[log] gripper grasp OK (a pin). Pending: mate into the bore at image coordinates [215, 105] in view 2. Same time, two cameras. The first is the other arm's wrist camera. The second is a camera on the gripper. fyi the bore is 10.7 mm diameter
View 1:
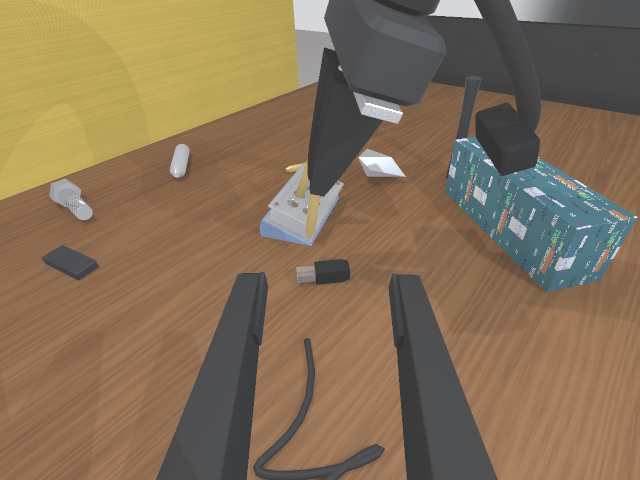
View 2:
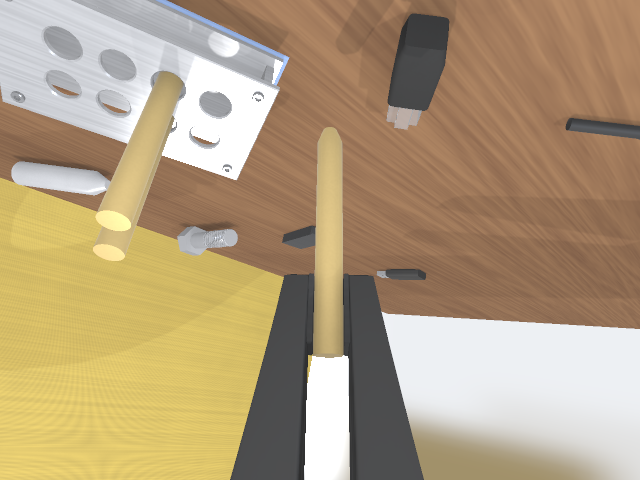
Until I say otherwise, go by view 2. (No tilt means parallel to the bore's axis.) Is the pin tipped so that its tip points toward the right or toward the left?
Its tip points toward the left.

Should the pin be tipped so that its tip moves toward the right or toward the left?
Its tip should move toward the right.
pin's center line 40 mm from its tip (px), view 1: (314, 199)
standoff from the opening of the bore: 8 mm
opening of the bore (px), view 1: (308, 211)
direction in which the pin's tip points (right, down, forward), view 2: [0.02, -0.91, 0.41]
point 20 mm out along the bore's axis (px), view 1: (315, 194)
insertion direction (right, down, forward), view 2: [0.02, -0.80, 0.60]
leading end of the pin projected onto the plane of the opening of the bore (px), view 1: (307, 242)

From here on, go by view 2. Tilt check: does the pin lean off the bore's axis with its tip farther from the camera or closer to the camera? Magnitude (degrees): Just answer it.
closer, 12°
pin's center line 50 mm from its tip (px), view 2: (328, 268)
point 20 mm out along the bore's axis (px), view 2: (204, 143)
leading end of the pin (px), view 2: (330, 131)
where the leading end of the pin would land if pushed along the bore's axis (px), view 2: (330, 116)
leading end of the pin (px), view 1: (309, 236)
